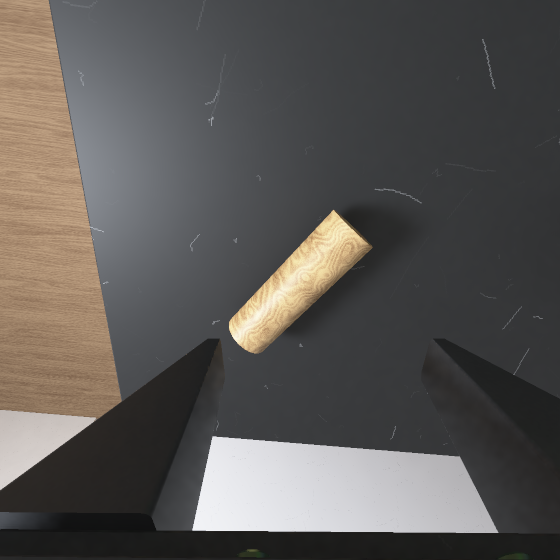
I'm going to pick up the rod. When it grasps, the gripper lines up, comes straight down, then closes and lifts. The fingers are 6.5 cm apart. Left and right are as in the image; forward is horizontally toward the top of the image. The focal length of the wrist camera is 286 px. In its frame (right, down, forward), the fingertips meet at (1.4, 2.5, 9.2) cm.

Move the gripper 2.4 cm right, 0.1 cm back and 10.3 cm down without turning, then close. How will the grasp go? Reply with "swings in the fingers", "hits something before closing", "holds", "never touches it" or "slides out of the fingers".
slides out of the fingers
